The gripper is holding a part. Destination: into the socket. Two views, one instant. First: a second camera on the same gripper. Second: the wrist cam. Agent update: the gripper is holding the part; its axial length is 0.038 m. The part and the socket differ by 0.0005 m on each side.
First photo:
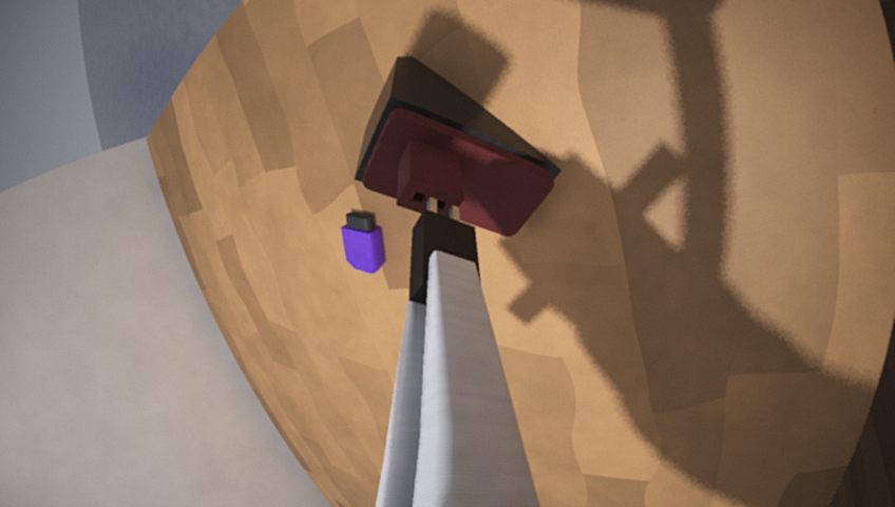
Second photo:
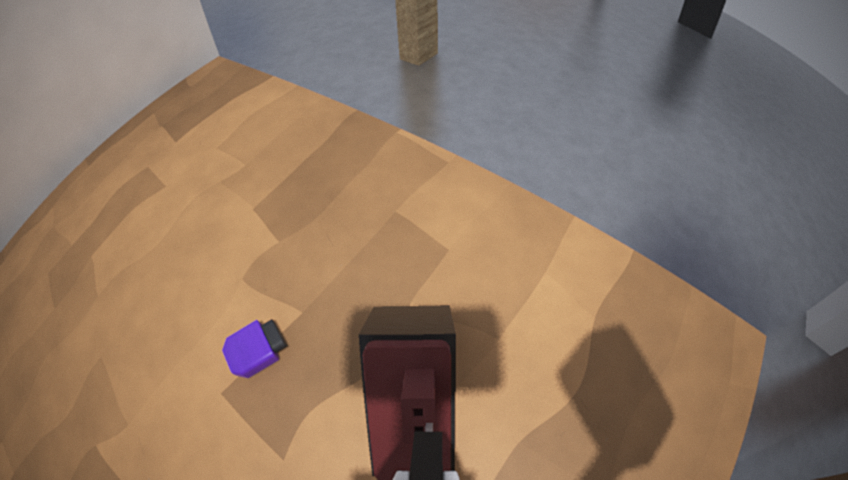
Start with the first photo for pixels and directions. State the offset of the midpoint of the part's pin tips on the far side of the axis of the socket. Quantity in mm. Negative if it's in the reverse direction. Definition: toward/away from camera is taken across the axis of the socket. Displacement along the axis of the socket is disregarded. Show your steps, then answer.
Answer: The first photo: tip at (443, 204), socket at (430, 201)
The second photo: tip at (429, 435), socket at (418, 422)
Let g be the gap along the axis, d the offset away from the first photo's camera, and s the offset to the right in the first photo
s ≈ 4.3 mm
In the first photo it looks 1.2 mm out along the axis: 0.63 g + 0.78 d - 0.02 s = 1.2
In the second photo it looks 4.1 mm across the axis (right is positive): -0.85 d + 0.52 s = 4.1
Solving: g = 4.8 mm, d = -2.2 mm
Answer: -2.2
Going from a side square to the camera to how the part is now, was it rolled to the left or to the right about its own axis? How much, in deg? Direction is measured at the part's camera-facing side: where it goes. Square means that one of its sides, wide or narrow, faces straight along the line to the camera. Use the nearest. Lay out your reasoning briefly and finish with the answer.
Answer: Across its tip, its midline runs from (428, 199) to (457, 210)
Square to the camera, that would run from (427, 205) to (459, 204)
So it's rolled about 27° to the right
Answer: 27 degrees right
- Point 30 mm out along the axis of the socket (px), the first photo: (432, 268)
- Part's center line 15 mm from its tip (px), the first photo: (443, 237)
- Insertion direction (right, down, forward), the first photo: [-0.05, -0.72, 0.69]
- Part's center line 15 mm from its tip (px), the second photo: (428, 459)
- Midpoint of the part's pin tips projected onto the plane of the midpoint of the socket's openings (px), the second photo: (429, 427)
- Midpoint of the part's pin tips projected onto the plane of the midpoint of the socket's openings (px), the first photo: (442, 195)
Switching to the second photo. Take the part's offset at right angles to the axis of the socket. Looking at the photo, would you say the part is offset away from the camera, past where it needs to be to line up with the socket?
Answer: Yes
